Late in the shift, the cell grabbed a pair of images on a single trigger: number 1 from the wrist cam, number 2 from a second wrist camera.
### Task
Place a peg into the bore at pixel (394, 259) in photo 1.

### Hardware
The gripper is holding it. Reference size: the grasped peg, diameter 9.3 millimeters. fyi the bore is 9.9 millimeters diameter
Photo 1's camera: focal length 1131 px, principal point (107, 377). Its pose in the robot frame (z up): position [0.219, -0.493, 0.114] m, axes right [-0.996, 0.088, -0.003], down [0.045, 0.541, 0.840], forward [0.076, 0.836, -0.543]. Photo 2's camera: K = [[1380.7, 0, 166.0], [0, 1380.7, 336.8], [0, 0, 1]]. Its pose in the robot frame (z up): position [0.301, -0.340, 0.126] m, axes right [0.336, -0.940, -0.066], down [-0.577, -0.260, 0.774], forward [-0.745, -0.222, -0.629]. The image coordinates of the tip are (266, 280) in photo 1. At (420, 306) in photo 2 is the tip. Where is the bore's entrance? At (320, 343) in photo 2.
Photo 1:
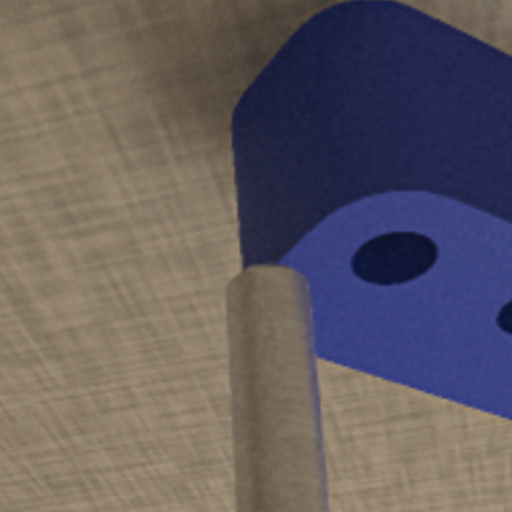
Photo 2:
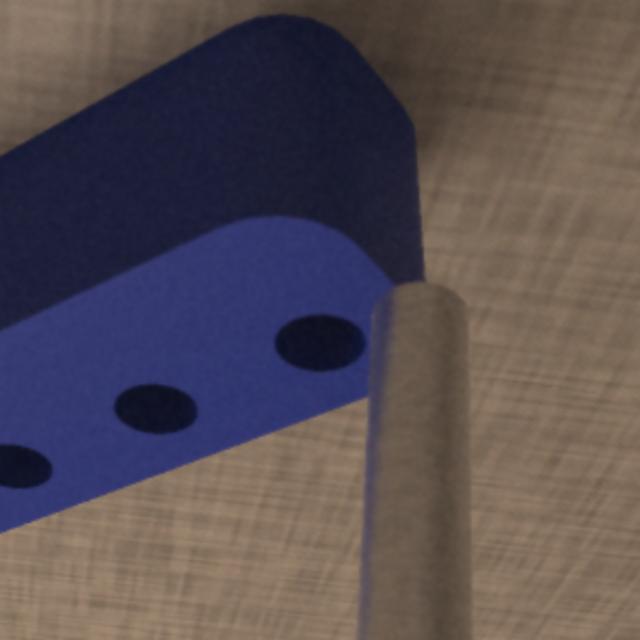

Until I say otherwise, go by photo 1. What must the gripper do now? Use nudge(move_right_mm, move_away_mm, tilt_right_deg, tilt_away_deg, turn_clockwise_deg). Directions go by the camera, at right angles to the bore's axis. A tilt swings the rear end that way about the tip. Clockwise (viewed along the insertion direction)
nudge(14.3, 6.2, 1, -4, 0)
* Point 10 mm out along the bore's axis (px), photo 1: (406, 330)
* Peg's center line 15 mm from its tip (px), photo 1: (275, 400)
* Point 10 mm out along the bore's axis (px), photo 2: (320, 419)
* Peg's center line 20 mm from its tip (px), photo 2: (417, 471)
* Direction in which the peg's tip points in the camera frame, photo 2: [0.14, -0.75, 0.65]
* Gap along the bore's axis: 5.1 mm
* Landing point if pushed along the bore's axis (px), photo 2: (418, 267)
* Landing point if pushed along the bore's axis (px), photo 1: (263, 244)

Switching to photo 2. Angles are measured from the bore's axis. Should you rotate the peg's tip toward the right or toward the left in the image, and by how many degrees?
Toward the left, 4°

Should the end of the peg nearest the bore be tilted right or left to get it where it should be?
left
